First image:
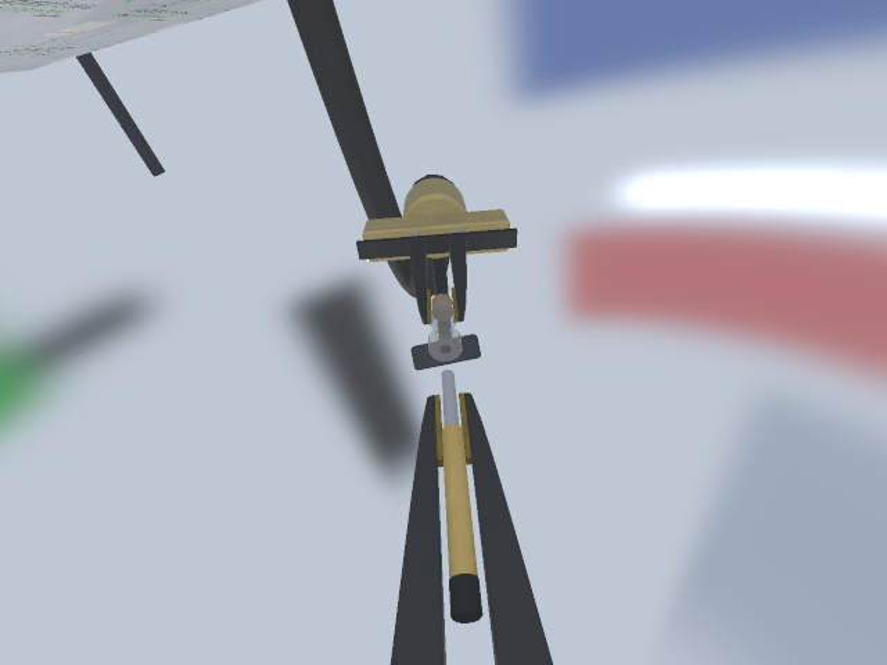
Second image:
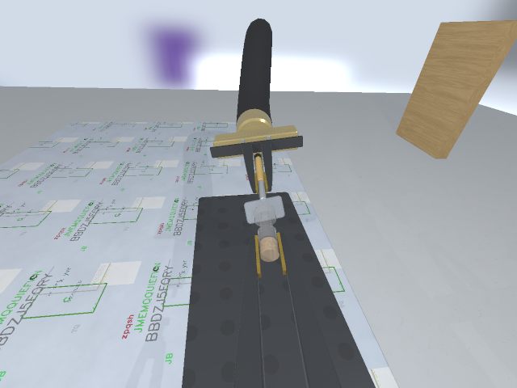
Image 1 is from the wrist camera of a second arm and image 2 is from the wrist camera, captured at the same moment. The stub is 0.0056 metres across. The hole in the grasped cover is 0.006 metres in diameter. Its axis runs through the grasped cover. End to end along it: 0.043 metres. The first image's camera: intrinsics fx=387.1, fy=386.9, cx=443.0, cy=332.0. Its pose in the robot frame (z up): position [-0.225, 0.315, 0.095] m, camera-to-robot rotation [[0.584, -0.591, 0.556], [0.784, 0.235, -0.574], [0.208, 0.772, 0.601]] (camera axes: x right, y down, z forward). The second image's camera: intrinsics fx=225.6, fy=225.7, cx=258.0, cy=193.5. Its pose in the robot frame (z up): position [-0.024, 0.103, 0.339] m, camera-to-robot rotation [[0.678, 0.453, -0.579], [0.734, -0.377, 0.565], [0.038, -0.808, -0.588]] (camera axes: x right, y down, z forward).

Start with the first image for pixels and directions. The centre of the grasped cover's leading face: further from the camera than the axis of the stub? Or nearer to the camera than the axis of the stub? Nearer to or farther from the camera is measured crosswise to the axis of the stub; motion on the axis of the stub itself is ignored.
Further
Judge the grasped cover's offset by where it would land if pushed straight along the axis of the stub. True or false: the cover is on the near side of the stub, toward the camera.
False
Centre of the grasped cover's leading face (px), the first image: [445, 349]
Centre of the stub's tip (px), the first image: [447, 373]
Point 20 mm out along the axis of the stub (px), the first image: [445, 344]
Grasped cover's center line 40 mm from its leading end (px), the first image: [442, 306]
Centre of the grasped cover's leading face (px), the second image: [264, 212]
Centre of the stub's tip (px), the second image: [263, 200]
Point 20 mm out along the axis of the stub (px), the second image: [265, 214]
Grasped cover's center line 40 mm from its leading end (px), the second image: [269, 251]
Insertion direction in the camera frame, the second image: [-0.06, -0.59, 0.81]
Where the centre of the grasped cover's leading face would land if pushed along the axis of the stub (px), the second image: [262, 192]
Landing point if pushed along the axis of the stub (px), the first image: [448, 387]
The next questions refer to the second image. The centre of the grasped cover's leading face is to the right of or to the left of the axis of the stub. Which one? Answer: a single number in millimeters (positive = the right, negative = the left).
0
